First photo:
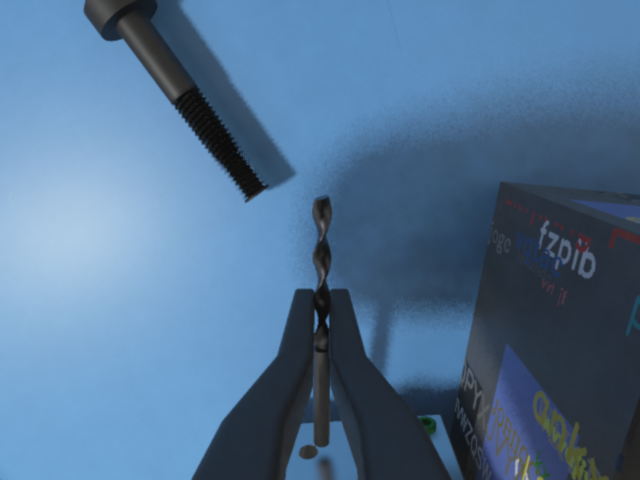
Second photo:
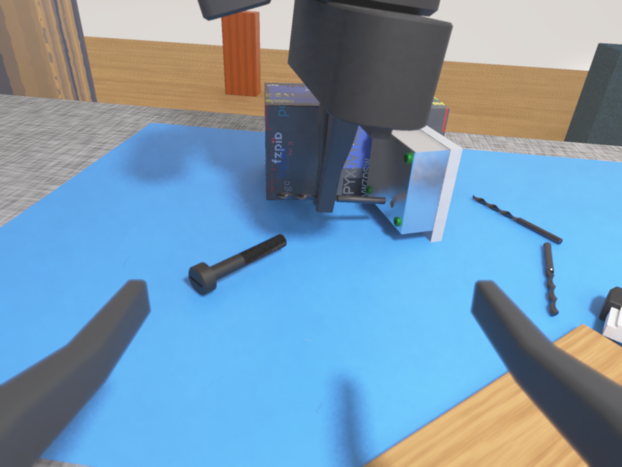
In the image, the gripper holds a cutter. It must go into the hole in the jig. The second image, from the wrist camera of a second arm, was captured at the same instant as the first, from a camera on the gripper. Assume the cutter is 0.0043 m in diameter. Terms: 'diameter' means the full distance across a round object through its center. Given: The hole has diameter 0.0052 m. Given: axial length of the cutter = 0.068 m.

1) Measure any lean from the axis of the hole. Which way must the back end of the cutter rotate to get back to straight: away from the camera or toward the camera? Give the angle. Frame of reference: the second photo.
Toward the camera, 1.9°
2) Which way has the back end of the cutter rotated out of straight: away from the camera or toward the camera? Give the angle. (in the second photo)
Away from the camera, 1.9°
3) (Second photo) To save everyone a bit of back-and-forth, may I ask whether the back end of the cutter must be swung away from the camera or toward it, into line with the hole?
Toward
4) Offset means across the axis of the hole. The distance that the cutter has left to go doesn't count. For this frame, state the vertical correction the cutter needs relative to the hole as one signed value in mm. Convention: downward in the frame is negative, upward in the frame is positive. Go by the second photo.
-2 mm
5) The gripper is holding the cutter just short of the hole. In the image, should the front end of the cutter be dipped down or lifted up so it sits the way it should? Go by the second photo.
up
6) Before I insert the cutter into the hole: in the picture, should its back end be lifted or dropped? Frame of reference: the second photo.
Dropped
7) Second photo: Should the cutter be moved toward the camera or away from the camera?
toward the camera
